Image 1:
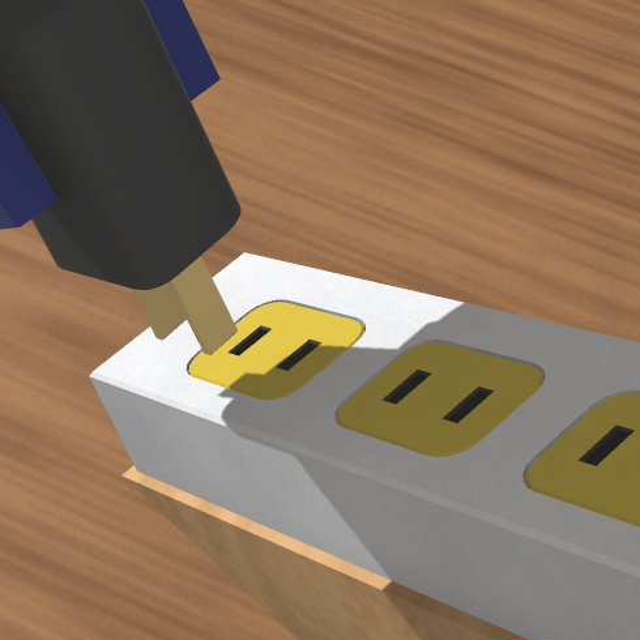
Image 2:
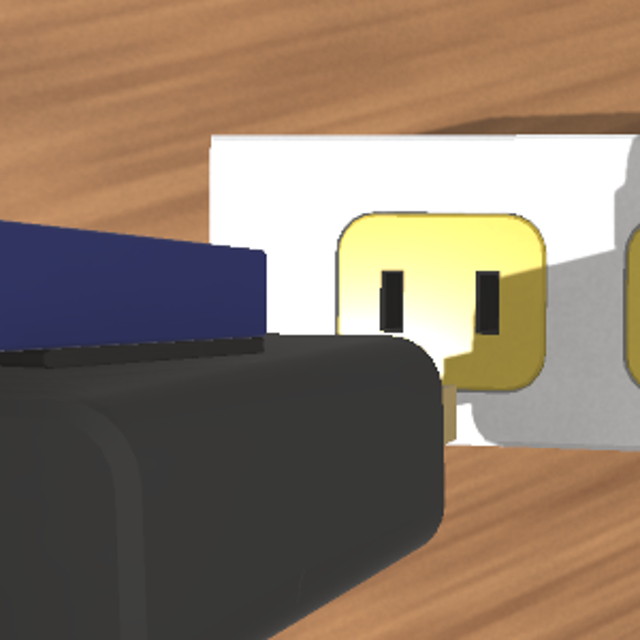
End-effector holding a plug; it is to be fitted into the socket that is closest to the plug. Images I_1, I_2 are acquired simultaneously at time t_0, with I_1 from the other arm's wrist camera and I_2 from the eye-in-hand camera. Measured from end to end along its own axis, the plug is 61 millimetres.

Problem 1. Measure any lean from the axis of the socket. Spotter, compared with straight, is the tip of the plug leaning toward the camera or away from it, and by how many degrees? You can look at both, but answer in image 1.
Away from the camera, 1.7°
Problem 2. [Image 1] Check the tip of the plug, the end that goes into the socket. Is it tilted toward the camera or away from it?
Away from it
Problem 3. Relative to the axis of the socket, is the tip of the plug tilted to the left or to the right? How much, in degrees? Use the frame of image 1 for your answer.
2.2° right
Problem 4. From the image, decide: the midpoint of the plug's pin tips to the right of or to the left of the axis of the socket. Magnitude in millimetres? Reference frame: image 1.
10.4 mm left
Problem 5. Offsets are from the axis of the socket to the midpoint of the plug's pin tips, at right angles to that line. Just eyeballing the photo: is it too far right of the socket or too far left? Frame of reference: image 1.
It's too far left.
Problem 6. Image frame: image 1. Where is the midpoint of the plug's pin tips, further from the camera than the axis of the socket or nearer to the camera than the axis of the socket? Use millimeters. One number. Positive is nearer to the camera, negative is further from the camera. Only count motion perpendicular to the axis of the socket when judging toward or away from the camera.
6.6
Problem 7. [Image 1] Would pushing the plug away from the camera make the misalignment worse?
No
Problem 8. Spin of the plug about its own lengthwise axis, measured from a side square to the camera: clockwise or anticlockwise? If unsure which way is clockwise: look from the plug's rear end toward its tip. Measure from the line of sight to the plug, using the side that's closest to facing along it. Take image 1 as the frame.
anticlockwise
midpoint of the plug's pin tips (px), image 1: [197, 336]
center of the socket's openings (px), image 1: [273, 347]
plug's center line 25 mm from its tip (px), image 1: [131, 207]
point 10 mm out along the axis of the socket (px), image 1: [252, 297]
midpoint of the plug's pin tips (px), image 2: [400, 410]
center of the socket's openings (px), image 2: [439, 301]
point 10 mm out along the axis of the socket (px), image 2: [399, 303]
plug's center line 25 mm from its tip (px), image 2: [270, 453]
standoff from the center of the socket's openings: 11.2 mm
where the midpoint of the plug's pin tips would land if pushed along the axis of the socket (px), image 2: [444, 399]
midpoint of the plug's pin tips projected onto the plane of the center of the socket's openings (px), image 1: [223, 392]
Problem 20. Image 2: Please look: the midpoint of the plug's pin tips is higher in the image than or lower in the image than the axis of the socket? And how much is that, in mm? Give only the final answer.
12.3 mm lower
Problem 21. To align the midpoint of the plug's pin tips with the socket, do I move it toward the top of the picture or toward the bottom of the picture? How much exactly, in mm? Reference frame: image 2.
12.3 mm up
